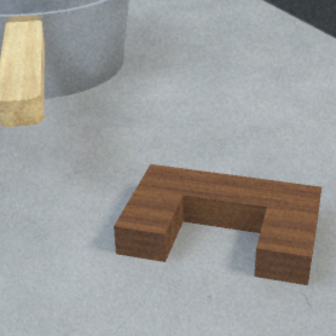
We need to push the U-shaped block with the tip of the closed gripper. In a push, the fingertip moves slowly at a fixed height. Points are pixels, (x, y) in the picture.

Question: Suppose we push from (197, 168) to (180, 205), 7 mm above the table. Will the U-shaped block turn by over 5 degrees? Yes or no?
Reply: Yes
